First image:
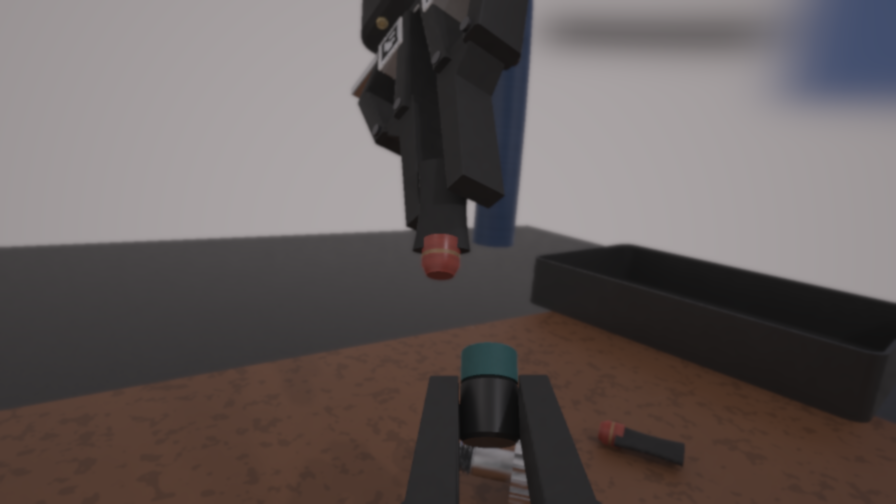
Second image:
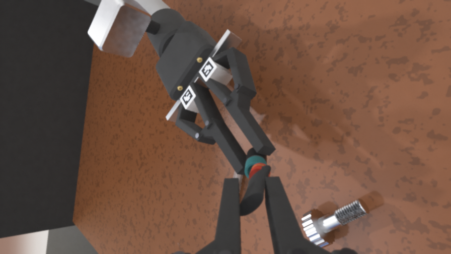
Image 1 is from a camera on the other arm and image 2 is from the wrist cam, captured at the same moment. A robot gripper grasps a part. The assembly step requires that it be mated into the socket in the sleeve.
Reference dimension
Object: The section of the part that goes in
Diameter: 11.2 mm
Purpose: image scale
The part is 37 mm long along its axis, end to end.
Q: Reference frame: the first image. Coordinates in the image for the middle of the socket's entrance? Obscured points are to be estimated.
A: [489, 352]
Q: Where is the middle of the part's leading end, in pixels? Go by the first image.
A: [440, 275]
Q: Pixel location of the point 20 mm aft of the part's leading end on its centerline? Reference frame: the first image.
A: [442, 213]
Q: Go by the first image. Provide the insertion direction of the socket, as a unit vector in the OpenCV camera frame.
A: [-0.04, 0.85, -0.53]
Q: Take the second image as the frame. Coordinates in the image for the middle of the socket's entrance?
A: [255, 172]
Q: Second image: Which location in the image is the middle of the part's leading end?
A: [261, 169]
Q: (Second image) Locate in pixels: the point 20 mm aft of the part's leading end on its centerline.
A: [256, 186]
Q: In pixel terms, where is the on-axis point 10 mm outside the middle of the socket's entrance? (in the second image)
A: [255, 180]
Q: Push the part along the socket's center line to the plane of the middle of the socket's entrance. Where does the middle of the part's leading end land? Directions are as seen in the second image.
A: [262, 152]
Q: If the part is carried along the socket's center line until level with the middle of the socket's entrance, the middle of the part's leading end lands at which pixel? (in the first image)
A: [436, 342]
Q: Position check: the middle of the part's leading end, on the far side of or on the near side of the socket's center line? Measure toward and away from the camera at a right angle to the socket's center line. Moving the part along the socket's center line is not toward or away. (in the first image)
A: Near side
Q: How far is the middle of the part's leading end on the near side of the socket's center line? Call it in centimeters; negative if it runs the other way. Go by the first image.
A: 0.60
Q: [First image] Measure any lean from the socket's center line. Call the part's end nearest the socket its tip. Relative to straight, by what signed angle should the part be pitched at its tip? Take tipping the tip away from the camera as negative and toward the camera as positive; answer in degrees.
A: +10°
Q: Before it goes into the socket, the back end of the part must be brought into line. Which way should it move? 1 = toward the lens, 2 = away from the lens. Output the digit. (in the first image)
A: 2
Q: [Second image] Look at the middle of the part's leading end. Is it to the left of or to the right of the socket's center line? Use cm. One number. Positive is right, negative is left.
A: 0.36
